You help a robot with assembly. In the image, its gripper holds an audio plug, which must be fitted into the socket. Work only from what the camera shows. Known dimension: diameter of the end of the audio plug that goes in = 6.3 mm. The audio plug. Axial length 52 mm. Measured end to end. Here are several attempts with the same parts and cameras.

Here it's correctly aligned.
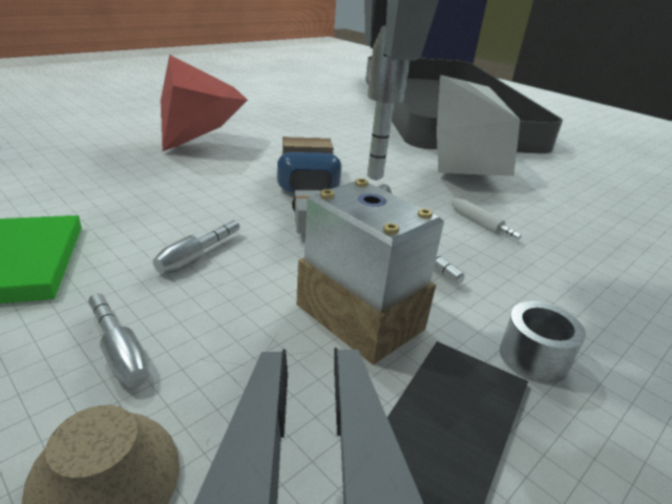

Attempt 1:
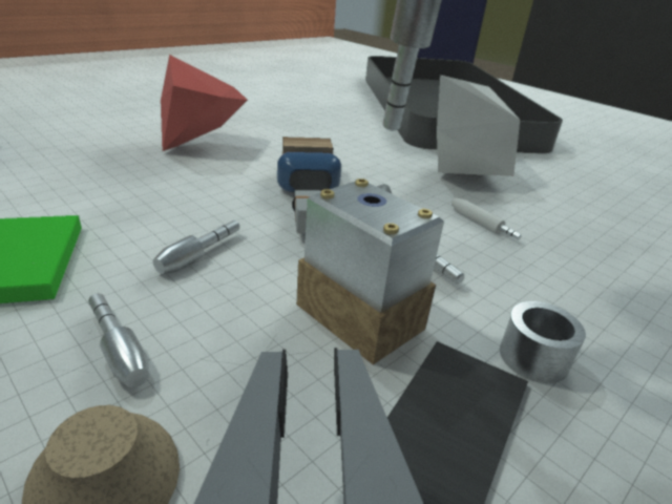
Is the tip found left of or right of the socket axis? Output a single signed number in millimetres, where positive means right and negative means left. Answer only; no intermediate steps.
3.3
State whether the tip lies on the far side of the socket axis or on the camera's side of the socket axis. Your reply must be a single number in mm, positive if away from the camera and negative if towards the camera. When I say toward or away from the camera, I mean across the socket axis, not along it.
-1.3
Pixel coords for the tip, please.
(390, 127)
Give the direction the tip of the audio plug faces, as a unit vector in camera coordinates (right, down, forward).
[-0.12, 0.73, 0.67]

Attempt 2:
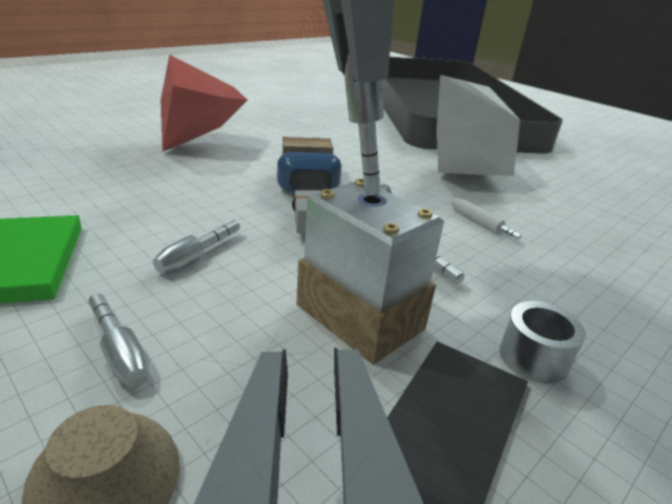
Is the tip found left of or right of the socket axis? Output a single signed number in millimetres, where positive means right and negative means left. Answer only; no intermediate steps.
0.1
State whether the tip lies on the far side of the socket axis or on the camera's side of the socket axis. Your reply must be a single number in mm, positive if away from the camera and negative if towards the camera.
2.2
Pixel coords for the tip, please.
(373, 194)
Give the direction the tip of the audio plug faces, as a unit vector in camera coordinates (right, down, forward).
[0.12, 0.85, 0.52]

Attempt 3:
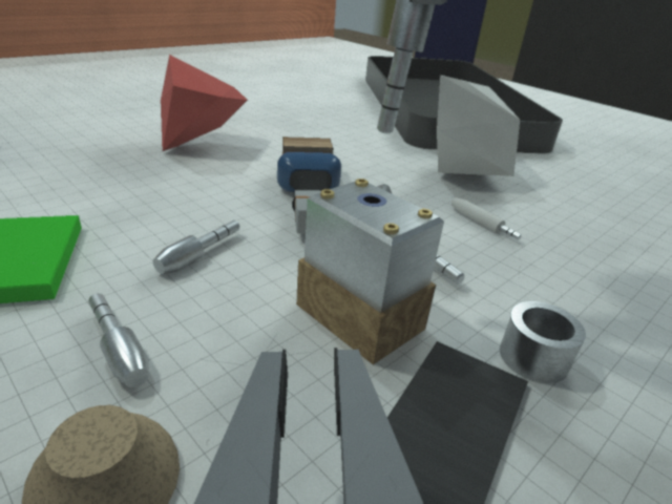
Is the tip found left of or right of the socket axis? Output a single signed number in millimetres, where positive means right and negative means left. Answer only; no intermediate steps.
1.2
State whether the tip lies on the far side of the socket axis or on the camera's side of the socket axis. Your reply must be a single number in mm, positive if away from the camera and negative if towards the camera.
8.2
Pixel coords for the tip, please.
(384, 132)
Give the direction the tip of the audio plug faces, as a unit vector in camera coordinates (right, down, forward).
[-0.18, 0.85, 0.50]

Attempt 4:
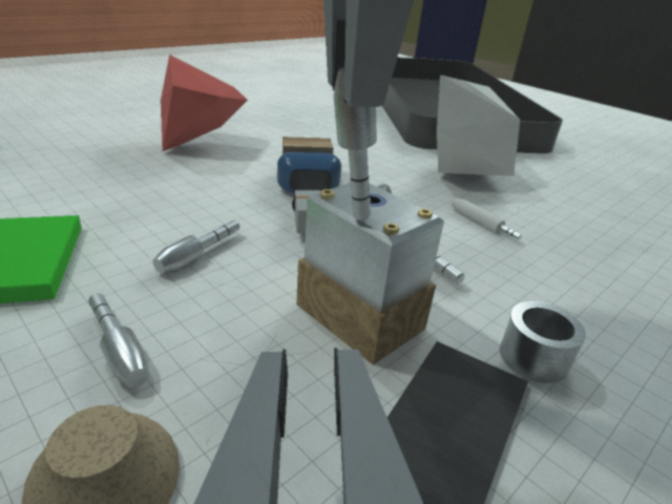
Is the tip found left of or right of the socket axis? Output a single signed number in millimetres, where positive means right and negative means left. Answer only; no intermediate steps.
-3.0
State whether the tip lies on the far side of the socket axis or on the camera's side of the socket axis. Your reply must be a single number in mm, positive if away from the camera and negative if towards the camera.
-17.2
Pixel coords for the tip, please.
(361, 216)
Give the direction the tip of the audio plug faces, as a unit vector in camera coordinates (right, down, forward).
[0.09, 0.76, 0.64]
